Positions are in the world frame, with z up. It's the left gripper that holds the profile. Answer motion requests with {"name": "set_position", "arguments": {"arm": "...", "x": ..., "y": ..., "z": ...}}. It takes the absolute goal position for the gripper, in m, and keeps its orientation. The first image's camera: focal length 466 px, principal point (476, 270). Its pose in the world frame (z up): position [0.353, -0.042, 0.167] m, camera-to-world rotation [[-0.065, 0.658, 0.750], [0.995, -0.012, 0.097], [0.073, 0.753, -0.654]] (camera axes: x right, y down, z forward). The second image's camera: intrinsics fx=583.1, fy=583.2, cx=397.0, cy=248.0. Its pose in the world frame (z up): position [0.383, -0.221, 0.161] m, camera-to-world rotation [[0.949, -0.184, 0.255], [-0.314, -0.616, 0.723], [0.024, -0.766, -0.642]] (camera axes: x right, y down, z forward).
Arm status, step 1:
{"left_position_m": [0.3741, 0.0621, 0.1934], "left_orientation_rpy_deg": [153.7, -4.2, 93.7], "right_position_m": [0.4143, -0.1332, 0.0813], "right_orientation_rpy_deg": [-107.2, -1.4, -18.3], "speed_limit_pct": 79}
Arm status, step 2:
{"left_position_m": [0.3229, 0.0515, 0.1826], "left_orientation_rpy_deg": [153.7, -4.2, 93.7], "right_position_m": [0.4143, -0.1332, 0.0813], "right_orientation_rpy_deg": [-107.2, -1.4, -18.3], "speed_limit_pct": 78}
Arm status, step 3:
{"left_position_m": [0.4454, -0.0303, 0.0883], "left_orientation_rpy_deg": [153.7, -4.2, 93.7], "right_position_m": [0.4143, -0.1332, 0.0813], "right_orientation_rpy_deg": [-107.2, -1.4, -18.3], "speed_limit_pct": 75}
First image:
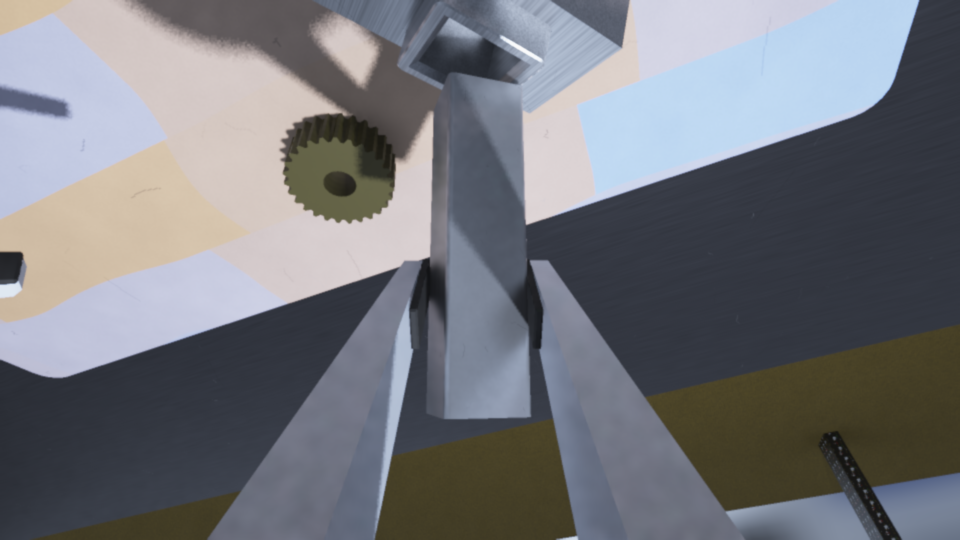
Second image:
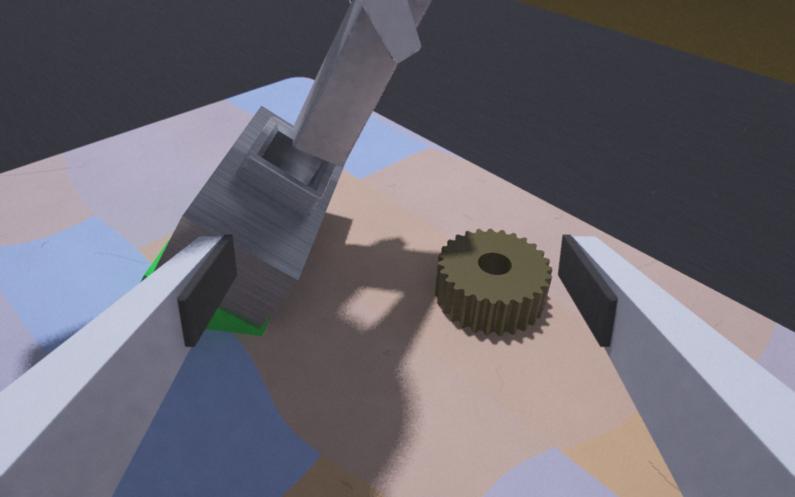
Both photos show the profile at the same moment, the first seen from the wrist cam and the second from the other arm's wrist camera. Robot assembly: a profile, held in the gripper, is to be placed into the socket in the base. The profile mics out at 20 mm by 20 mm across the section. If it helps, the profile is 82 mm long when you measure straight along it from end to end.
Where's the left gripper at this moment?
[0.4454, -0.0303, 0.0883]

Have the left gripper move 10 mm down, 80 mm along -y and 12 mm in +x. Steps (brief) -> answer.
Now at [0.4454, -0.0303, 0.0883]
Move by [0.0120, -0.0800, -0.0100]
x: 0.4454 + 0.0120 = 0.4574
y: -0.0303 - 0.0800 = -0.1103
z: 0.0883 - 0.0100 = 0.0783
=> {"name": "set_position", "arguments": {"arm": "left", "x": 0.4574, "y": -0.1103, "z": 0.0783}}

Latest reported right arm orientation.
[-107.2, -1.4, -18.3]
